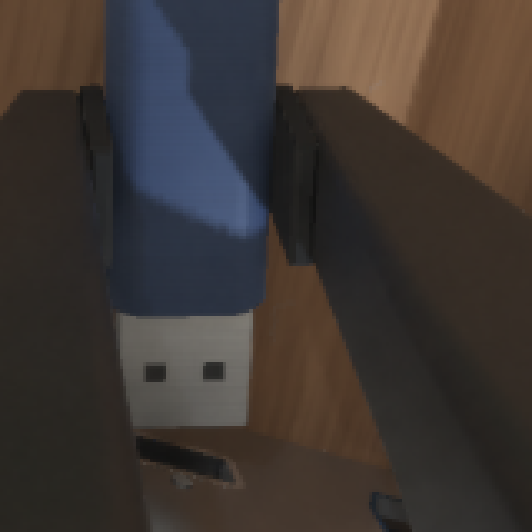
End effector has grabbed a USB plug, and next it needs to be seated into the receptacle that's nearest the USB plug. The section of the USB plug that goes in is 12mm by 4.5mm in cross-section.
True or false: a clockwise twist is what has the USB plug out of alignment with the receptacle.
True

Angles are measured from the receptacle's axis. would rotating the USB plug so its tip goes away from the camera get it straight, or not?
no

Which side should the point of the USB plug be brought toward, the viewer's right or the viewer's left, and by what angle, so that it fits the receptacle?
The viewer's left, 18.9°

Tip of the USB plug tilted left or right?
Right
